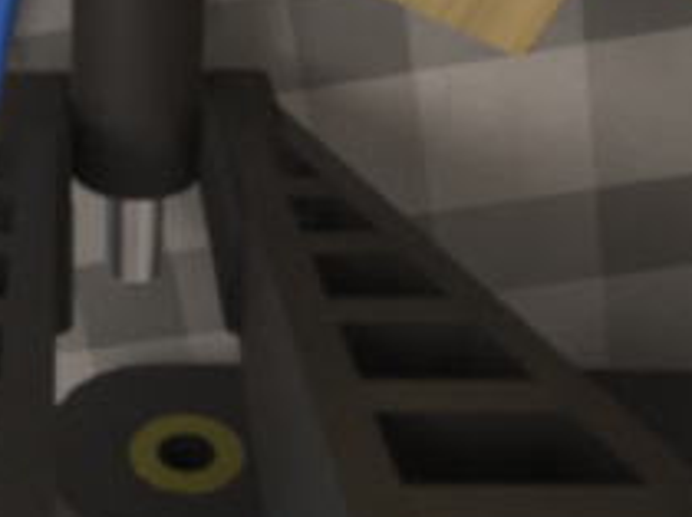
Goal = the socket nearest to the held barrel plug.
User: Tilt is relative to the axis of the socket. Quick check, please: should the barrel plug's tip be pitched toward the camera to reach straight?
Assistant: No
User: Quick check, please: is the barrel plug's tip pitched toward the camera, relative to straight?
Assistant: Yes
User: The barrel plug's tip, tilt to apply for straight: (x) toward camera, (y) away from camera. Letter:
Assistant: y
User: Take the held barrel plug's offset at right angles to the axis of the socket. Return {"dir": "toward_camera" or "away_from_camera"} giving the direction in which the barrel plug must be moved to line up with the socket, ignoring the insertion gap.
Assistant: {"dir": "toward_camera"}
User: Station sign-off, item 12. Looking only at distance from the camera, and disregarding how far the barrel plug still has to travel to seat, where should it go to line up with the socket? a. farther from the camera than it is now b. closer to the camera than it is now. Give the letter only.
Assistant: b
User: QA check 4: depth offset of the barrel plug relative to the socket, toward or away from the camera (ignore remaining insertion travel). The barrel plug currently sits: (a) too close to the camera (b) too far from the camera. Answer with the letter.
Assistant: b
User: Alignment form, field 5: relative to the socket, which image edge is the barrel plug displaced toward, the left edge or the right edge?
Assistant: Left edge
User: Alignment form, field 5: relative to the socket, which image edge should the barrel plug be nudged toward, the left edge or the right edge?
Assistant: Right edge
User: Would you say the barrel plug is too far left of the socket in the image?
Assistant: Yes
